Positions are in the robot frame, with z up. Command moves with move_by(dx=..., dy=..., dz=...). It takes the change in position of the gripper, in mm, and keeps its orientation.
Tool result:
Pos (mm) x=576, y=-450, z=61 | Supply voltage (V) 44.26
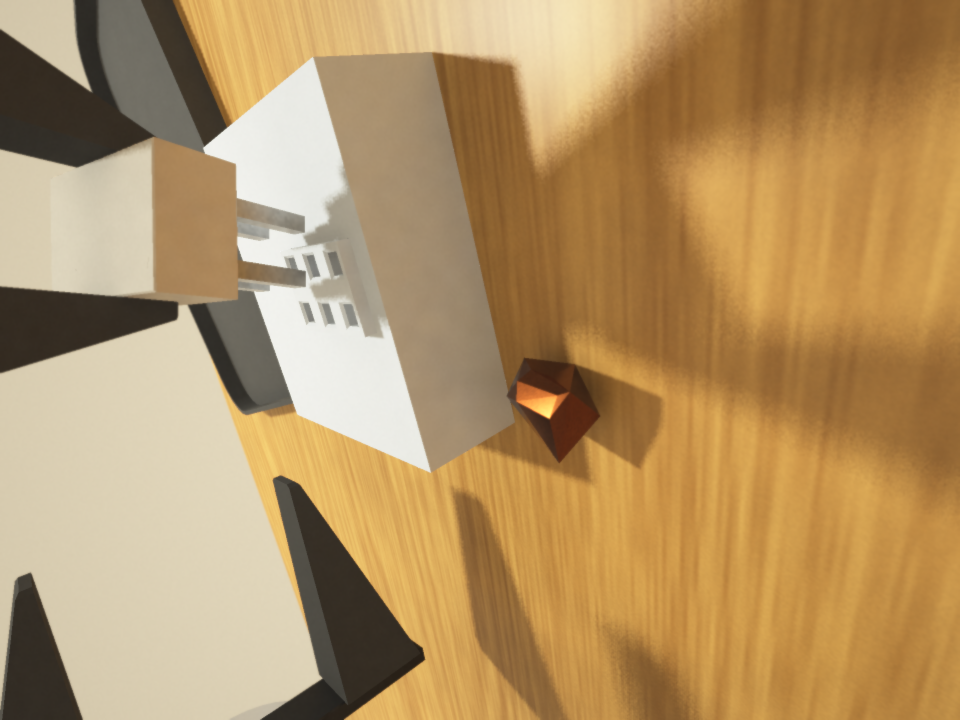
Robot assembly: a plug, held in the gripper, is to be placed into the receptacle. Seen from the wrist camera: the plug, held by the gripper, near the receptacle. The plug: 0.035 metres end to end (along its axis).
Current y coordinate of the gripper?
-450

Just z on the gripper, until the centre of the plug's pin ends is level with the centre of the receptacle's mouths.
move_by(dx=0, dy=0, dz=-8)

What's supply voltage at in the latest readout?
44.26 V
